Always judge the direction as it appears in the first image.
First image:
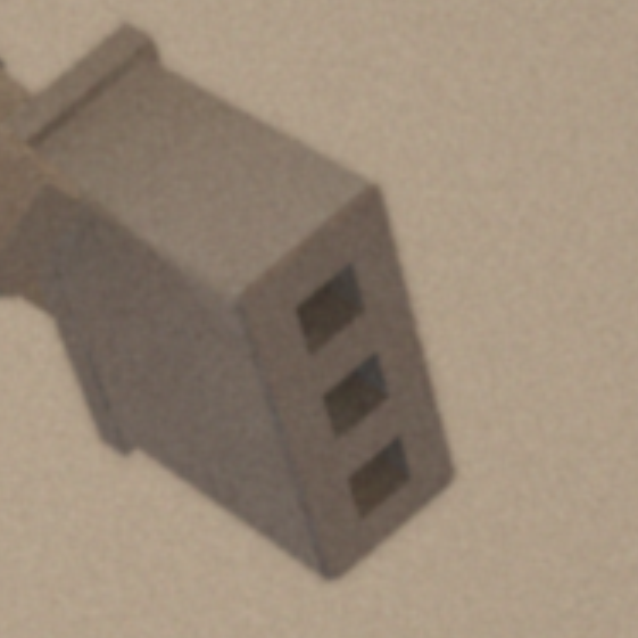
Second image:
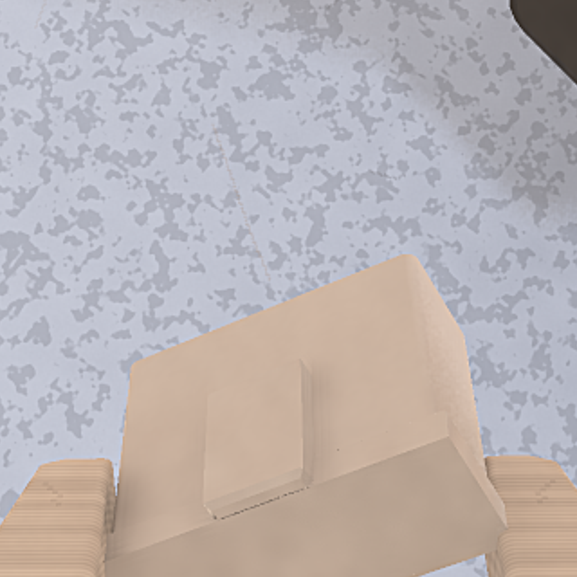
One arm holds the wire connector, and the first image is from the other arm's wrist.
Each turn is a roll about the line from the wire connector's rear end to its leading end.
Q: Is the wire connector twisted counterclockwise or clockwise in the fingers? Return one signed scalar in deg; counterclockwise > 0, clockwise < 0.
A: -26

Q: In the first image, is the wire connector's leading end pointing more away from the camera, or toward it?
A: toward

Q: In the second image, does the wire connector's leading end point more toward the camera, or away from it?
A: away

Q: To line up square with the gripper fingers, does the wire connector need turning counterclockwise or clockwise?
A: counterclockwise
